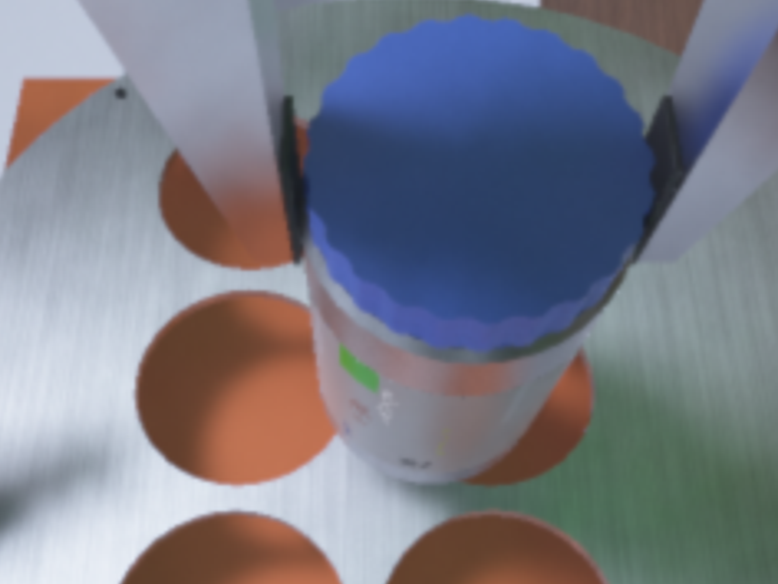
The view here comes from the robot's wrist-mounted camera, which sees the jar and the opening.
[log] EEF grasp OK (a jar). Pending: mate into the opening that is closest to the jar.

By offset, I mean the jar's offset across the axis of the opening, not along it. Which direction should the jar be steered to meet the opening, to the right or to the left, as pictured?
It should be steered to the right.
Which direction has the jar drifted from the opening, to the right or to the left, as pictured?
It has drifted to the left.
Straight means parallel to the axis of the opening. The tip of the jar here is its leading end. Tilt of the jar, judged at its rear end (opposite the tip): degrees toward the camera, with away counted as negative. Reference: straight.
6.6°
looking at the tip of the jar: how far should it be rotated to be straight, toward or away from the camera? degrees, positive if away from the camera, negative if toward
-6.6°
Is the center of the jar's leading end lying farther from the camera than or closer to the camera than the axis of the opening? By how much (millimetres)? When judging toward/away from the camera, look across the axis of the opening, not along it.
closer, 9.1 mm
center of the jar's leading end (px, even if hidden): (428, 379)
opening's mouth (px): (485, 383)
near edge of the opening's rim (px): (465, 483)
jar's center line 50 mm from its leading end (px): (445, 306)
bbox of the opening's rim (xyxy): [377, 290, 594, 485]
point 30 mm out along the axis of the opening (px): (498, 333)
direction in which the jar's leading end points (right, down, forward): [-0.01, 0.29, 0.96]
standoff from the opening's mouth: 13.1 mm
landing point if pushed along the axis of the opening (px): (425, 398)
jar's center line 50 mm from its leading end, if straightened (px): (441, 283)
